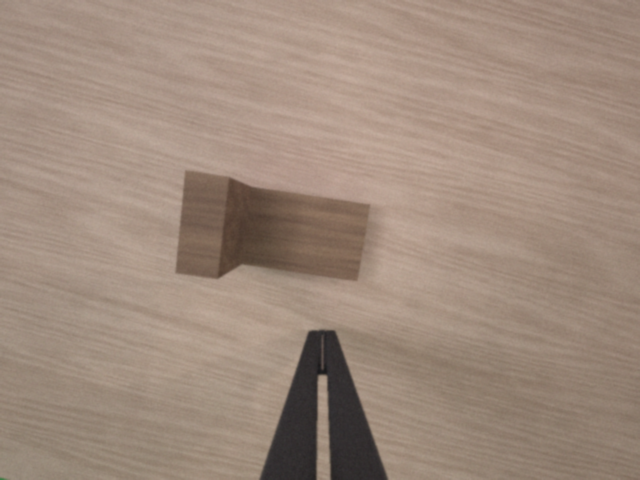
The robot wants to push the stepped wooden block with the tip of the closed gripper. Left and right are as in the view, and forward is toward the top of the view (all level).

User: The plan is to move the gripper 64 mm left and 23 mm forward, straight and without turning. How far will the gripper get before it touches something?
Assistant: All the way

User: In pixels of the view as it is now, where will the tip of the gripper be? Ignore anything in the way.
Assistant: (215, 297)
